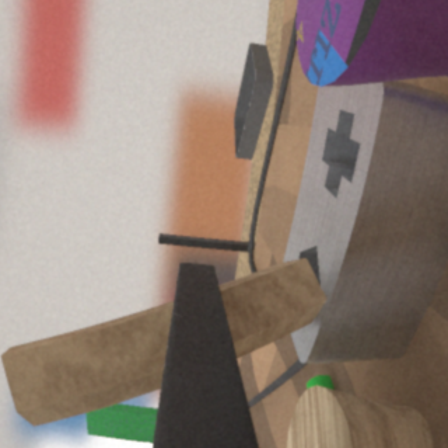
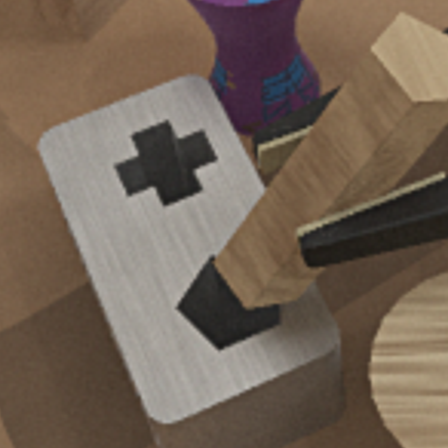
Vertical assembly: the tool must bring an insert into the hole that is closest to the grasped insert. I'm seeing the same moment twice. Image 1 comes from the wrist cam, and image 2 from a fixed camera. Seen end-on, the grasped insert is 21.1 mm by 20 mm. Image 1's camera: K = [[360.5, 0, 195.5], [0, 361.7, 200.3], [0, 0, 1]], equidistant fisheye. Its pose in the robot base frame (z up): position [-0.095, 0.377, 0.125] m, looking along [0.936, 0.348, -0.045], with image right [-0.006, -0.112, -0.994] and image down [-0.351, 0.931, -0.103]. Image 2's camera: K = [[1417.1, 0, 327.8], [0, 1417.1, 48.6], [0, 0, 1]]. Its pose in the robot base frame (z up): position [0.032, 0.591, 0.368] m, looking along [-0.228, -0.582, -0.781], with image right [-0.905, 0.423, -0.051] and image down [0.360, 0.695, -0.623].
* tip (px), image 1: [301, 289]
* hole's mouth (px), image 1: [306, 281]
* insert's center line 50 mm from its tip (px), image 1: [140, 351]
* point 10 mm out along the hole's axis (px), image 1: [277, 279]
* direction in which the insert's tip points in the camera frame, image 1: [0.90, -0.22, 0.38]
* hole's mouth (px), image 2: [232, 299]
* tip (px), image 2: [258, 269]
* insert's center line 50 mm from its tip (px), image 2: [351, 151]
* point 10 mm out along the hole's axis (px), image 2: [227, 277]
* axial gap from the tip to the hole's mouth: 0.44 cm
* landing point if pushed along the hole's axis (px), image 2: [260, 278]
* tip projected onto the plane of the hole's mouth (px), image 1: [315, 289]
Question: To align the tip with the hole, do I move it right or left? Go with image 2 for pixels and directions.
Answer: left
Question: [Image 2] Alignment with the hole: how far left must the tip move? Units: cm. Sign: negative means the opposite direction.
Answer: 0.71
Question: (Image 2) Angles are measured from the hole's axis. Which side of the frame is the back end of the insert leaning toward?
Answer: Right
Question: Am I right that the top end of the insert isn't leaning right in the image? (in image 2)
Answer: No
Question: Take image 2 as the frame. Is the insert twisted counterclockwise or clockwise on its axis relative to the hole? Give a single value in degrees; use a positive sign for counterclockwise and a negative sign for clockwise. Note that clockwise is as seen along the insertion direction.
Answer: -2.4
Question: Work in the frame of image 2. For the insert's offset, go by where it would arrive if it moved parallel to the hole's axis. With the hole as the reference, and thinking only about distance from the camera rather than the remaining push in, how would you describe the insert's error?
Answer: Further from the camera than the target
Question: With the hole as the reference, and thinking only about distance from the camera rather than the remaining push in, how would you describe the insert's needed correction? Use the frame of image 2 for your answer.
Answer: Closer to the camera
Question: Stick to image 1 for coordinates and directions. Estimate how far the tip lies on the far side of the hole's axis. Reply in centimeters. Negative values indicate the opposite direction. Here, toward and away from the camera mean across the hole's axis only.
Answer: -0.77
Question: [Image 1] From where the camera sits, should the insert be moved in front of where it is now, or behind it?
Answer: behind
